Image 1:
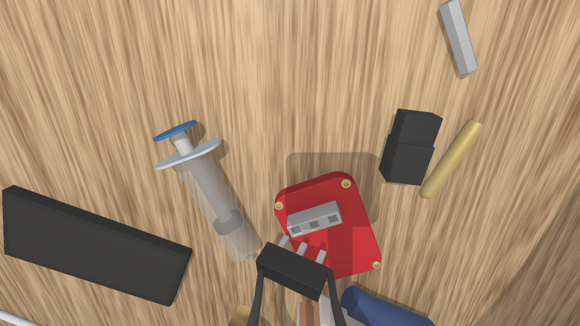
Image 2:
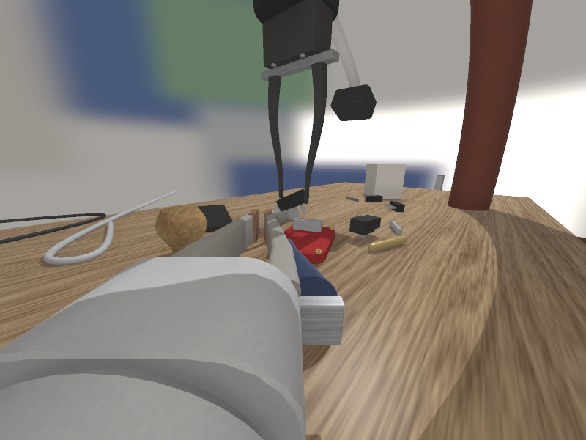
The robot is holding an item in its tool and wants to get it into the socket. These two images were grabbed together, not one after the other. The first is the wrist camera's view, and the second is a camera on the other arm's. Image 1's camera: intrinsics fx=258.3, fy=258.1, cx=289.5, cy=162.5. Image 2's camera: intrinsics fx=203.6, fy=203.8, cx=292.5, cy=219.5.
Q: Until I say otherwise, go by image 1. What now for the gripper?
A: Tilt the item's tail end 24° right and 12° toward the camera, pivoting on its leading end. Twist it 26° counterclockwise, as seen from its tail end. Move the item 6.3 mm right and 9.4 mm toward the camera. Then push it straight in.

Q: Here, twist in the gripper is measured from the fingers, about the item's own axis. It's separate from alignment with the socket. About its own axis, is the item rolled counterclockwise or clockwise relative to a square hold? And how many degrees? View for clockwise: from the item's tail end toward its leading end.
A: Clockwise, 1°

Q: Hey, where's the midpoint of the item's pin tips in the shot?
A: (304, 244)

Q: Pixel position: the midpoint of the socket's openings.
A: (314, 225)

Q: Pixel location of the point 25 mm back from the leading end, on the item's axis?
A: (286, 280)

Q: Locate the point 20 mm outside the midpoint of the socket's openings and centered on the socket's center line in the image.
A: (315, 249)

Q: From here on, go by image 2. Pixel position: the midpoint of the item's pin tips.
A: (298, 215)

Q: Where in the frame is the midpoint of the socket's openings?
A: (307, 219)

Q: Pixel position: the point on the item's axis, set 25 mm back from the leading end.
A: (289, 195)

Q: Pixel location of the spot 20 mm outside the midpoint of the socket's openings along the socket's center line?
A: (308, 202)

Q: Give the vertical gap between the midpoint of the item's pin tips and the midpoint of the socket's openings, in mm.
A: 5.8 mm

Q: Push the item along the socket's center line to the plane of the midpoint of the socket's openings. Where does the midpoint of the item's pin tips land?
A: (298, 220)

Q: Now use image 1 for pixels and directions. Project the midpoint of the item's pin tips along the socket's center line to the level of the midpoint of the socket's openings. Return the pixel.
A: (304, 238)
